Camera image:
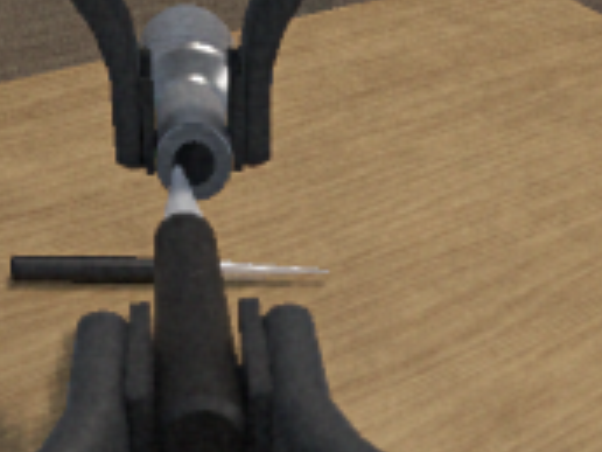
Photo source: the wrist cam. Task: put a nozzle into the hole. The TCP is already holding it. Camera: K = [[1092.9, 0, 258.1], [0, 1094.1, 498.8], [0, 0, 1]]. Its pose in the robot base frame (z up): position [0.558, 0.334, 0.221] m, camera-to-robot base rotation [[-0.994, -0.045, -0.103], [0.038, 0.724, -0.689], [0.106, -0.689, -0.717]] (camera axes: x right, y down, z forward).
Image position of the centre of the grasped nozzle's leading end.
(178, 170)
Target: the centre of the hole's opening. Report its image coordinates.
(194, 163)
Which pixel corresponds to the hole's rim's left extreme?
(172, 163)
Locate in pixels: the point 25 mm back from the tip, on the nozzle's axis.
(181, 206)
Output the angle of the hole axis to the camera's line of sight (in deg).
12.8
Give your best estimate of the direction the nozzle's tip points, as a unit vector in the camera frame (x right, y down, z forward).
[-0.08, -0.49, 0.87]
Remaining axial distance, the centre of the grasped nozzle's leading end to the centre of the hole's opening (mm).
Unclear when looking along the axis: probably 4 to 27 mm. A look from the side would settle it.
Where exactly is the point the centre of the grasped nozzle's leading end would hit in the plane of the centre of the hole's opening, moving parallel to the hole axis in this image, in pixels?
(178, 158)
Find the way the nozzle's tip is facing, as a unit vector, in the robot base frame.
[0.02, -0.96, -0.29]
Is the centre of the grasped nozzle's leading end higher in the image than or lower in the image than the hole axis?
Higher
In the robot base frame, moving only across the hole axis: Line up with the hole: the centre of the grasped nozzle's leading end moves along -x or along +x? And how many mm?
3.0 mm -x
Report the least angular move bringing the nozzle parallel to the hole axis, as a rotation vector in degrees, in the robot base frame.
[-1, 0, -1]
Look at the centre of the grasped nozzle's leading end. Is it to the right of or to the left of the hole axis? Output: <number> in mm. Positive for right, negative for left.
-2.9
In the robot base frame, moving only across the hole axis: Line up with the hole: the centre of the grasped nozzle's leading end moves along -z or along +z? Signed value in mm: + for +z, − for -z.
-0.7
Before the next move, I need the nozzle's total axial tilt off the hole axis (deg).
1.1
